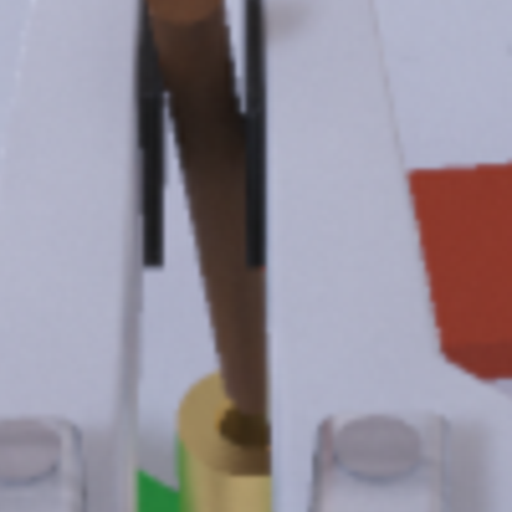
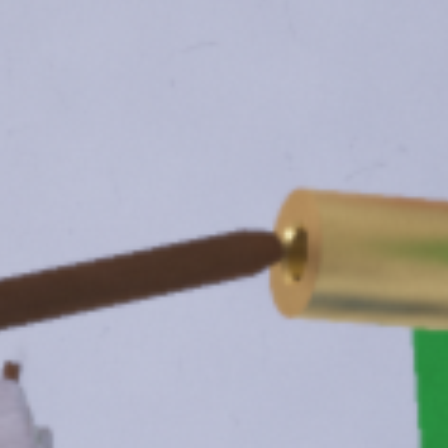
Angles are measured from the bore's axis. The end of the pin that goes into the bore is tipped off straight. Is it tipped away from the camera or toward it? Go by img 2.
away

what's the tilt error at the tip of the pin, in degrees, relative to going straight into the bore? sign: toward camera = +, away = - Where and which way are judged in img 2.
-16°

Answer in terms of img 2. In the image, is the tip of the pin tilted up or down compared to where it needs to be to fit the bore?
up

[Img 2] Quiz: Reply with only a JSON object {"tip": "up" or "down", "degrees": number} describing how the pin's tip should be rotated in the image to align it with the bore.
{"tip": "down", "degrees": 14}
